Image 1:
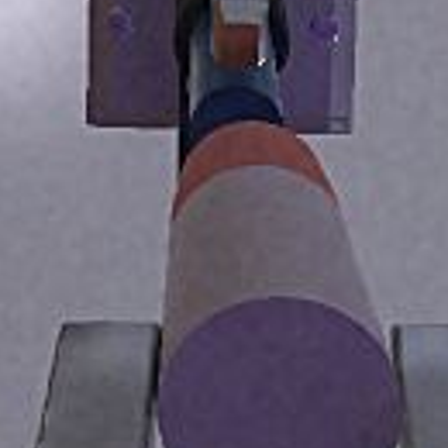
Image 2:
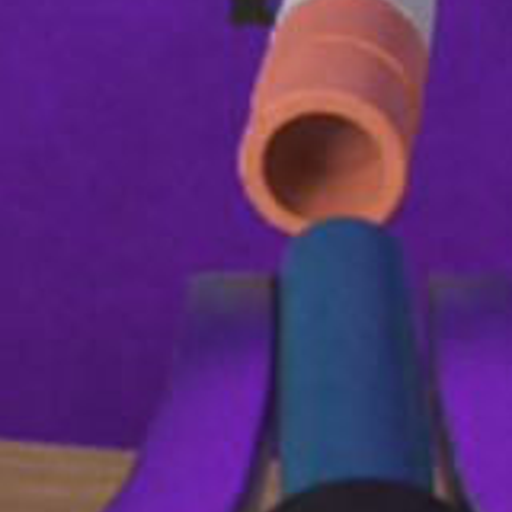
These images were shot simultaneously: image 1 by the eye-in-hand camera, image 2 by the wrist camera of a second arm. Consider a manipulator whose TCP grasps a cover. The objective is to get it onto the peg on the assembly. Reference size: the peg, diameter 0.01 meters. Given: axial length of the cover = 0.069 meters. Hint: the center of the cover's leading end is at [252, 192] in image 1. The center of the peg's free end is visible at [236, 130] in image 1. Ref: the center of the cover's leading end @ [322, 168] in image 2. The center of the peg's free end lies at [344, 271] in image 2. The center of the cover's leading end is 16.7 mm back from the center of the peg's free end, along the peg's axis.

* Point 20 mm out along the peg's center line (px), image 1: [239, 188]
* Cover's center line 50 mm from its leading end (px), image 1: [269, 332]
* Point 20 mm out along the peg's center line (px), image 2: [339, 166]
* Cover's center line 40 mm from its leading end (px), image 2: [358, 12]
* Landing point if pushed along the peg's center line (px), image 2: [325, 257]
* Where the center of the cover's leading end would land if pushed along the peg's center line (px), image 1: [248, 144]
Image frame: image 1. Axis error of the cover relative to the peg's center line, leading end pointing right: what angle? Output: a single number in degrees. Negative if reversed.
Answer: 0
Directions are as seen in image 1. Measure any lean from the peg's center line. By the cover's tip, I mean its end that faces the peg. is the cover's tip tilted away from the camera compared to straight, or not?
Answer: yes
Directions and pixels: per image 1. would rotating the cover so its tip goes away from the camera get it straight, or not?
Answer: no
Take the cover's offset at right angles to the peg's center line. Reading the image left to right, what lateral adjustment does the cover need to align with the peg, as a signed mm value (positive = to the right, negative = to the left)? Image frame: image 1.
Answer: -1 mm
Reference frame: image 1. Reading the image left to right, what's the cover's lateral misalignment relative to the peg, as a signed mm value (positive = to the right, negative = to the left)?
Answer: +1 mm
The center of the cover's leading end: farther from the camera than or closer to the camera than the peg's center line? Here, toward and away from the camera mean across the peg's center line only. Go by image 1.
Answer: Farther
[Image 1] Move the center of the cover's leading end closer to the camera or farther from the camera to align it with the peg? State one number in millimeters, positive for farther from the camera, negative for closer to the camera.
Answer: -2
